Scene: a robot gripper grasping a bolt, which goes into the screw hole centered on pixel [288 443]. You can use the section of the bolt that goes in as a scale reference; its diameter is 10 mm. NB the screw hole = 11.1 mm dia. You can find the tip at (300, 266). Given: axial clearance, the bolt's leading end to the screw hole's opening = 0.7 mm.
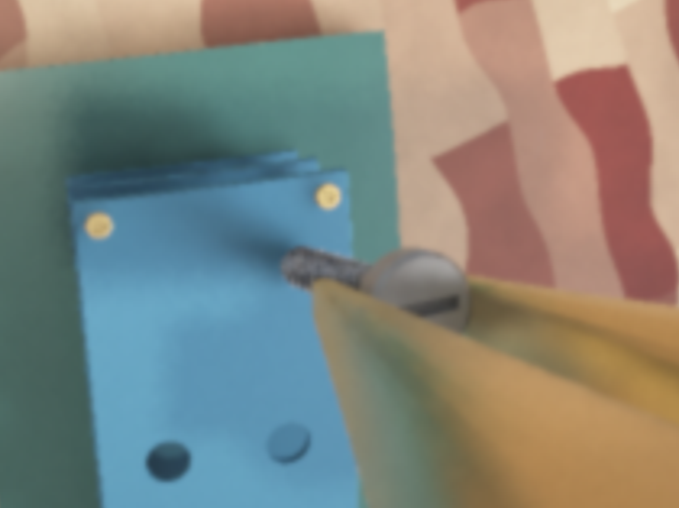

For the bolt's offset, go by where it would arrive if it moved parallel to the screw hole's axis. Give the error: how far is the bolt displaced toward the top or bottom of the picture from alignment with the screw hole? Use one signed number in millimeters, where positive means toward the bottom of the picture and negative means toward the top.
-44.9 mm
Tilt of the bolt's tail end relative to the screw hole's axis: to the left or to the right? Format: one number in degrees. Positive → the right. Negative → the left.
1.5
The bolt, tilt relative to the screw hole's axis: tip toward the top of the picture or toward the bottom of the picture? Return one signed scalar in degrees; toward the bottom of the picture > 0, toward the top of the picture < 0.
6.5
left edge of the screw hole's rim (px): (266, 445)
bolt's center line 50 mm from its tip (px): (385, 296)
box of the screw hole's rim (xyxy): [266, 422, 310, 463]
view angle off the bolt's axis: 19.1 degrees
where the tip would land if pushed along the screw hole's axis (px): (299, 265)
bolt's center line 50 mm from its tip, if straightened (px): (377, 327)
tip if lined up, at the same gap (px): (289, 444)
